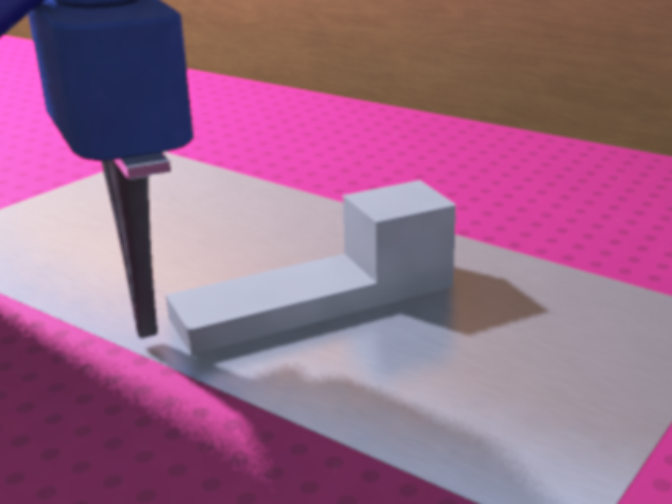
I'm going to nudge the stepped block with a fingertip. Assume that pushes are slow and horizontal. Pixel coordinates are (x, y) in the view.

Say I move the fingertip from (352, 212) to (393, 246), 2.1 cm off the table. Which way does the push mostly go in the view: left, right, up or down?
right

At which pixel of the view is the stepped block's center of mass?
(353, 263)

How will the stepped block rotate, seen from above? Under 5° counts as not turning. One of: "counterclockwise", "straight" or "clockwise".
clockwise
